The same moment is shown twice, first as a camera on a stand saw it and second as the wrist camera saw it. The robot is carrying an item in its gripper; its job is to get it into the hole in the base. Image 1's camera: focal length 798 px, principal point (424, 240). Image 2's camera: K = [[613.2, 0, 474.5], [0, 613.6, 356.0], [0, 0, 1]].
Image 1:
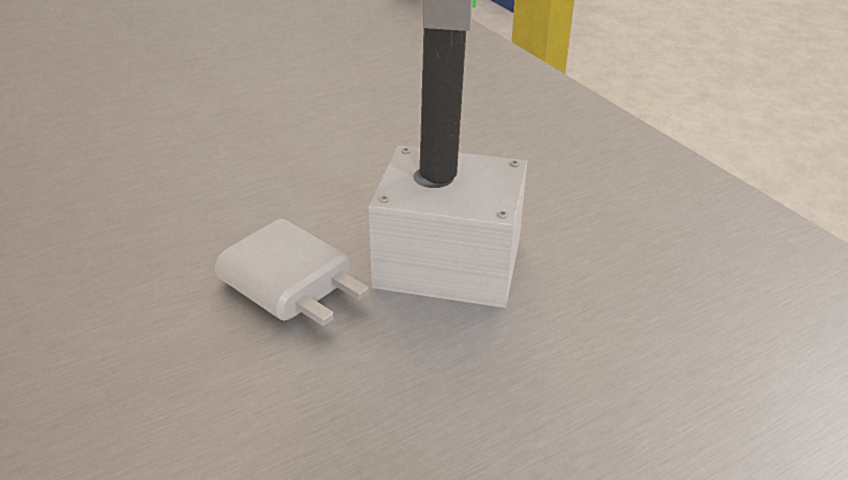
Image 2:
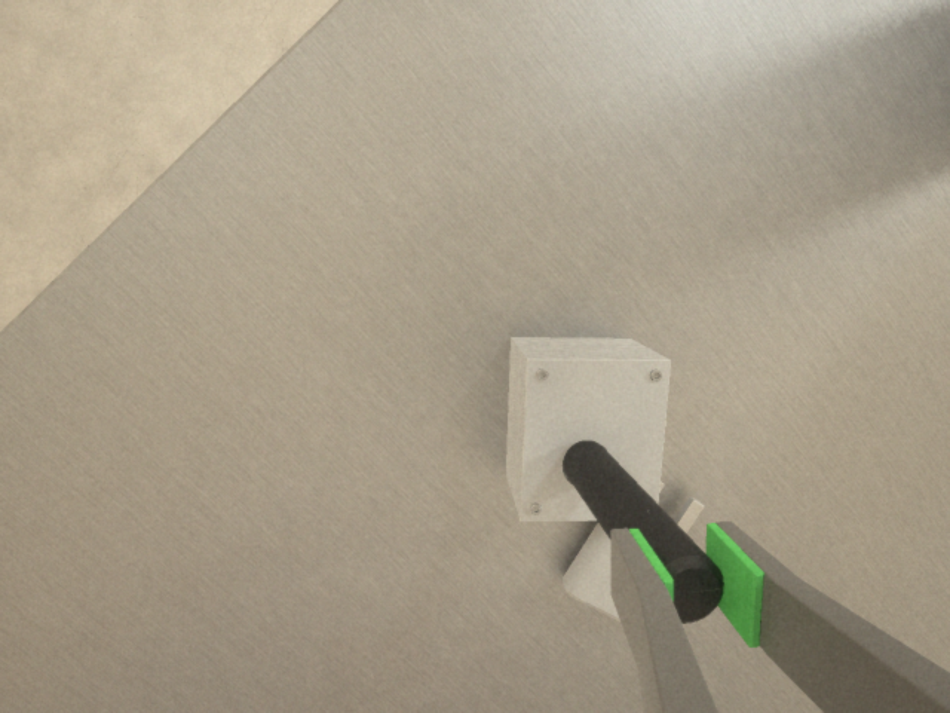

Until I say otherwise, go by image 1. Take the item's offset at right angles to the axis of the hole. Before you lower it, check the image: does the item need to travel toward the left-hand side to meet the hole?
Yes
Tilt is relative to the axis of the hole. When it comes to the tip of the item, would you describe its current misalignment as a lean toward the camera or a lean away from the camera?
Away
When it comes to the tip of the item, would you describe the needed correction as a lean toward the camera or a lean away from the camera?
Toward
